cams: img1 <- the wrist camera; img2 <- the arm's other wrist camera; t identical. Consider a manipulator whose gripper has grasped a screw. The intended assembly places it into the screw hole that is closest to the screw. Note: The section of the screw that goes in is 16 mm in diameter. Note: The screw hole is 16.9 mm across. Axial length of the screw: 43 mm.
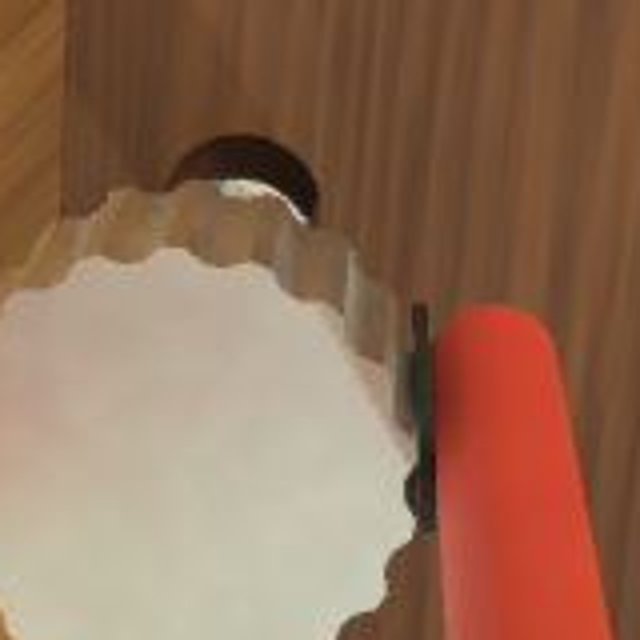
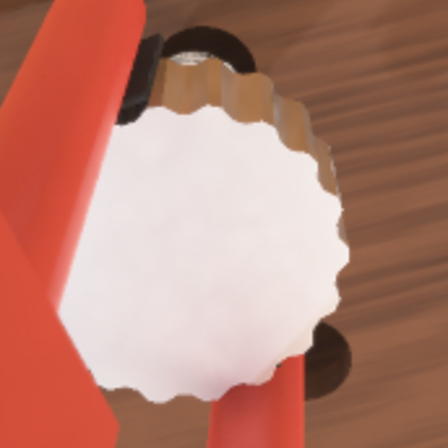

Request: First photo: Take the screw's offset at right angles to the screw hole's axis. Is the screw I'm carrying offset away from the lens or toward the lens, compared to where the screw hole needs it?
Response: It's offset away from the lens.
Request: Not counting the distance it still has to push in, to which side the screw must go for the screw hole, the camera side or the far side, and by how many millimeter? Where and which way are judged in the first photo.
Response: To the camera side, 1.1 mm.
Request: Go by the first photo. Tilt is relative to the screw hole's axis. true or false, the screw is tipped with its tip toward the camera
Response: false
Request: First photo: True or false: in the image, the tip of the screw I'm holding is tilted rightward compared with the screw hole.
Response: True
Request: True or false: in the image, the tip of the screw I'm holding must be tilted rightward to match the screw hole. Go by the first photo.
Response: False
